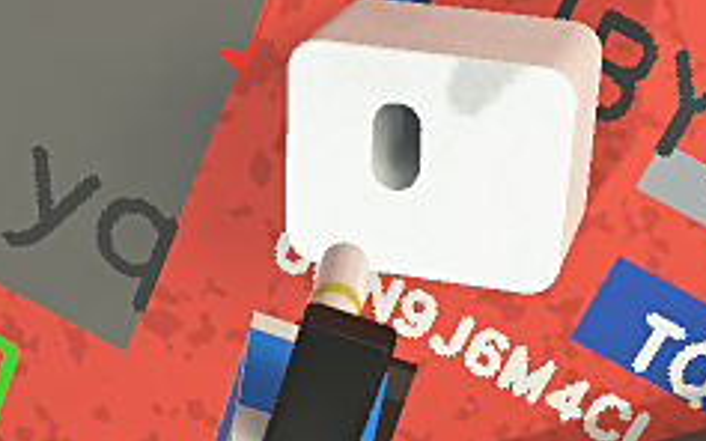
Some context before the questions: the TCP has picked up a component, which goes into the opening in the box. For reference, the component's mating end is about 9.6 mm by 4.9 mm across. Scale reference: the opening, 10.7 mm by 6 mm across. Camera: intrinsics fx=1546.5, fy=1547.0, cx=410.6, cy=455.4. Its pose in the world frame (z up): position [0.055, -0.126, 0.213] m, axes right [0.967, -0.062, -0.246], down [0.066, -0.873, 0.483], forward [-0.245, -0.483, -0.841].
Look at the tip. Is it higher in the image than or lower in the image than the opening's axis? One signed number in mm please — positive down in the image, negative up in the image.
+5
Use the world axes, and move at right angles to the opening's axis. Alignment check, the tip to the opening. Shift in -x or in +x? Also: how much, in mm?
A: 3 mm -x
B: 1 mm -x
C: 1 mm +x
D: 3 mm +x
B
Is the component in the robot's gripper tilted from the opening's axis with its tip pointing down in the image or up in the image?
up
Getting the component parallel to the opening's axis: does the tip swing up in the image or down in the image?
down
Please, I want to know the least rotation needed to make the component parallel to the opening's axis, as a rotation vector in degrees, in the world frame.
[-2, -10, 0]
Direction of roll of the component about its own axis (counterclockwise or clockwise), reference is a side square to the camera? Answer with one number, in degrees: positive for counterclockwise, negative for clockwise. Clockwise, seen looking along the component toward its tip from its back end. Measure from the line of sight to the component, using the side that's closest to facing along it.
-4
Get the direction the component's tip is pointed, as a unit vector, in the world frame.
[-0.18, 0.04, -0.98]
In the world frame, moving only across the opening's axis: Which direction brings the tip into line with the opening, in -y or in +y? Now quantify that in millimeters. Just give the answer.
+y, 5 mm
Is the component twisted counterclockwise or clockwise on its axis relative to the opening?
clockwise
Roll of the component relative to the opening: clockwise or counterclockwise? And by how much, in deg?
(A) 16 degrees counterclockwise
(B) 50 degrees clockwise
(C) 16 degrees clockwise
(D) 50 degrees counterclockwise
C
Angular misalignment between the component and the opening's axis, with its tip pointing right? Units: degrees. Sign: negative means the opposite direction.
-10
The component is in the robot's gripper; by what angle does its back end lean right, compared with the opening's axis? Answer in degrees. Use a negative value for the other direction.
+10
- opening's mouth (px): [396, 147]
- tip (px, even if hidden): [339, 281]
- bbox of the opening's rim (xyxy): [370, 102, 422, 190]
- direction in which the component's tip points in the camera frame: [0.07, -0.52, 0.85]
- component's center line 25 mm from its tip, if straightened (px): [259, 390]
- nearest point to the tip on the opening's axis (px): [327, 232]
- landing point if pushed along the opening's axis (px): [405, 191]
